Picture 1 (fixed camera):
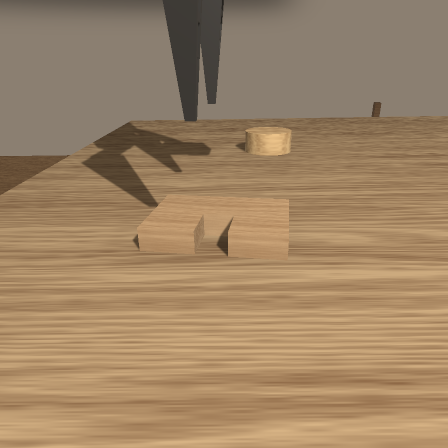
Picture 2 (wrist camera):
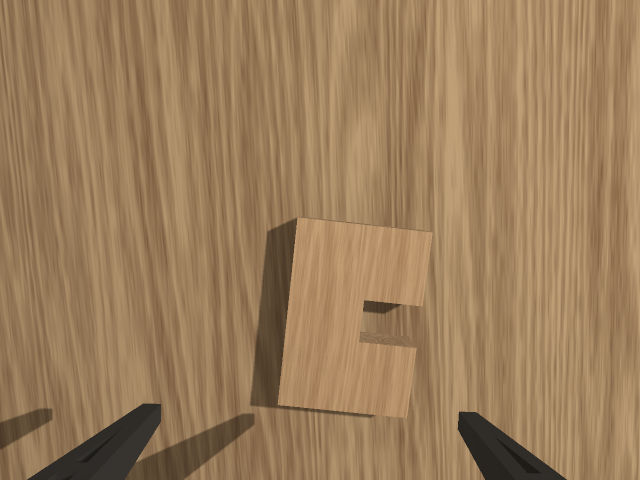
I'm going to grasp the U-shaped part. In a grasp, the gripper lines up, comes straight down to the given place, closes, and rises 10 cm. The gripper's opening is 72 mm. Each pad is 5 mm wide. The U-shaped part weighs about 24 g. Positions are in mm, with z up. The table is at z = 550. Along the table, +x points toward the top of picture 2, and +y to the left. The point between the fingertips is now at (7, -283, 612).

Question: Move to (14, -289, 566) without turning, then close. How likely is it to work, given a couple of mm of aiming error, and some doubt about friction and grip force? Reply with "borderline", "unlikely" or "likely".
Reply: unlikely

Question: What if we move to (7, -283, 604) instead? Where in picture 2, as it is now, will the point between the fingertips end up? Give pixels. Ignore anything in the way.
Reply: (310, 399)
